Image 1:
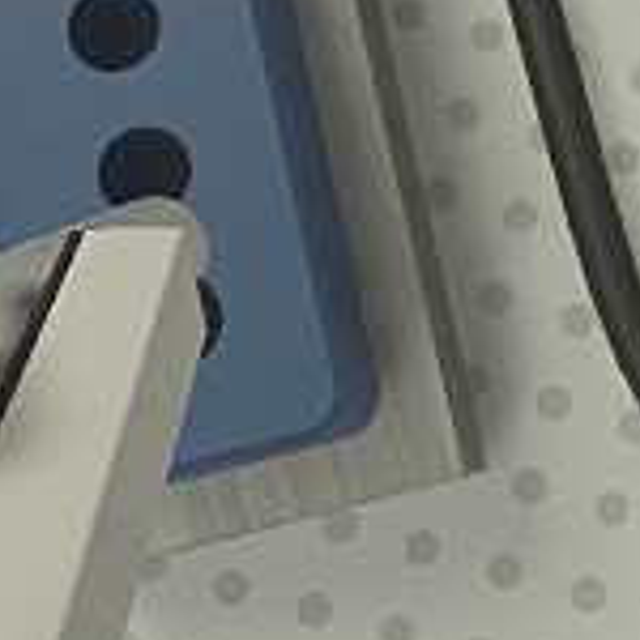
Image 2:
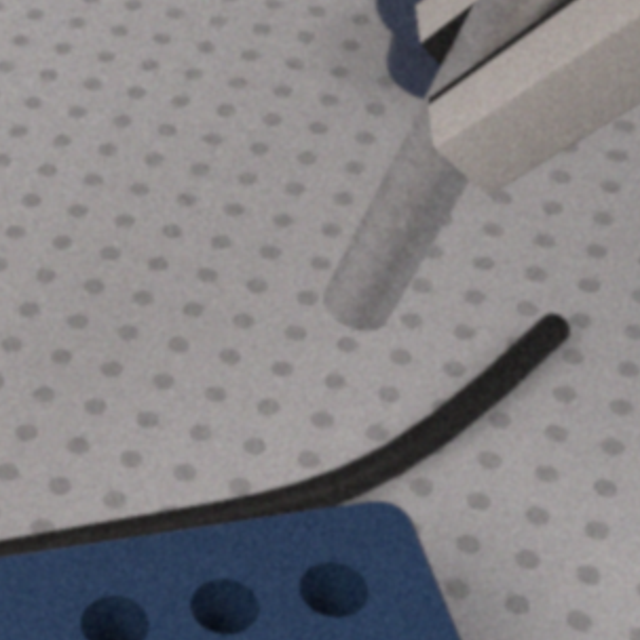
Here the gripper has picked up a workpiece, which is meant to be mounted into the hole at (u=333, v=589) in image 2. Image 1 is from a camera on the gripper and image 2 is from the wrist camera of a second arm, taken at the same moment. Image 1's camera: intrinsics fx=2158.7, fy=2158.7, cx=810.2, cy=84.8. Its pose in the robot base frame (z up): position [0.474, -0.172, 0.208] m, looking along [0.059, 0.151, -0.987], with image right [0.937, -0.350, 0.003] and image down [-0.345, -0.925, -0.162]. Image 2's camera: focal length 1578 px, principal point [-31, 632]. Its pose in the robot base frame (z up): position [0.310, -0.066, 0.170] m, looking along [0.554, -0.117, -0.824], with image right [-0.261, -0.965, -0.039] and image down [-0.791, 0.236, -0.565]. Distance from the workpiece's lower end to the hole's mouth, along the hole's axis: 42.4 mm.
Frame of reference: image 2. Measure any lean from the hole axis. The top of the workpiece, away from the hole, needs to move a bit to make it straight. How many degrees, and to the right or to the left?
13° to the left
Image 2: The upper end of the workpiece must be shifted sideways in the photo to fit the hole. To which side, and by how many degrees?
Left, 13°
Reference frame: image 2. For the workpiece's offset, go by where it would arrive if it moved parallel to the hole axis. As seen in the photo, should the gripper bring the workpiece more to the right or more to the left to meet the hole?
It should bring it more to the right.
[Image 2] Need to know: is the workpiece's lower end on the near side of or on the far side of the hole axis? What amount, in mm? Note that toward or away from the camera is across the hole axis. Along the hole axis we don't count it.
far side, 9.5 mm
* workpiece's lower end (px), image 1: [156, 248]
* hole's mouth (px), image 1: [175, 320]
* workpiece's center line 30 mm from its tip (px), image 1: [18, 315]
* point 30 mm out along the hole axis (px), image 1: [73, 301]
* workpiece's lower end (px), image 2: [356, 305]
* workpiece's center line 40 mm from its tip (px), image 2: [517, 13]
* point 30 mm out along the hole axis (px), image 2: [371, 443]
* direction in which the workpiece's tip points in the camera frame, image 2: [-0.19, 0.54, 0.82]
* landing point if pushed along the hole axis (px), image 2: [306, 527]
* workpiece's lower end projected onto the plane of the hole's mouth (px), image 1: [283, 286]
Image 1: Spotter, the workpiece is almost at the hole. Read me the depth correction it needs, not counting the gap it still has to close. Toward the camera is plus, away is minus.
-9.5 mm
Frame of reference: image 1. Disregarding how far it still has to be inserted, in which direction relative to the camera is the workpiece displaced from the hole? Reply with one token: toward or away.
toward
